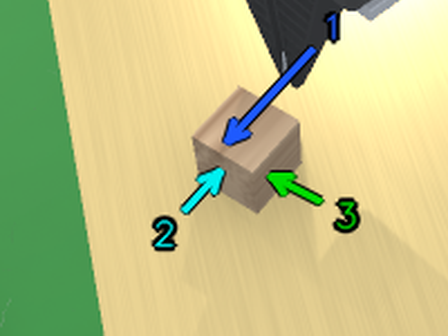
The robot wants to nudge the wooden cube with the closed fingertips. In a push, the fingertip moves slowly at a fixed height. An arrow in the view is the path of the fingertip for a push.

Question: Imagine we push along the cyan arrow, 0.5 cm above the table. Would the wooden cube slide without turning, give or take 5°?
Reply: No.
